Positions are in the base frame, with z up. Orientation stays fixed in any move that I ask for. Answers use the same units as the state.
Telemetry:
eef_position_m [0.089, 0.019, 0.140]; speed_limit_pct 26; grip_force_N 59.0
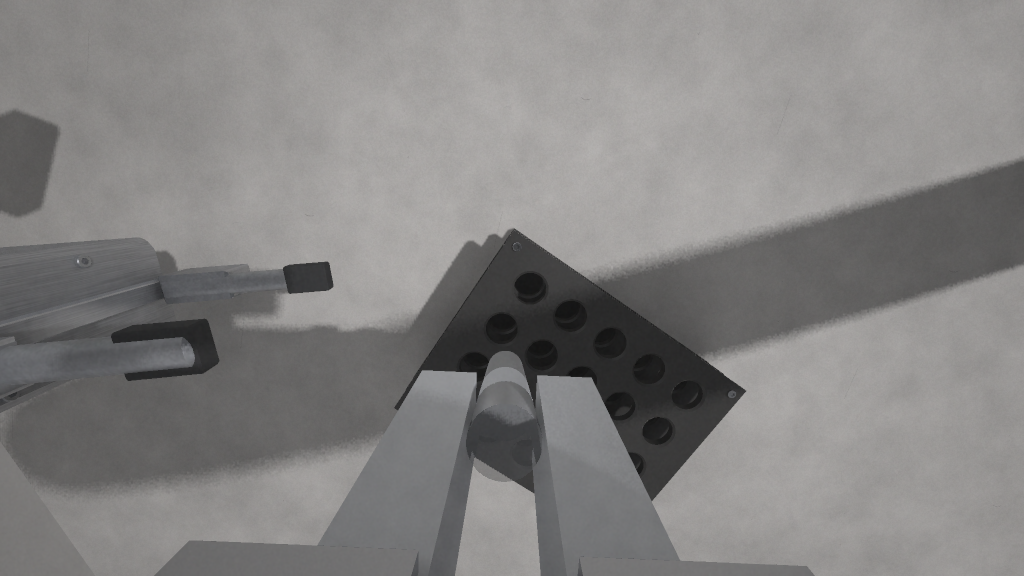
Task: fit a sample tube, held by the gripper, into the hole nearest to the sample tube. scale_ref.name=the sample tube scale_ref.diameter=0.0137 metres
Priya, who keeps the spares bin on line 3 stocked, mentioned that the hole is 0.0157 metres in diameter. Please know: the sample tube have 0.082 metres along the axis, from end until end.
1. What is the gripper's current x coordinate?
0.089 m
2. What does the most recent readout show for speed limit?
26%
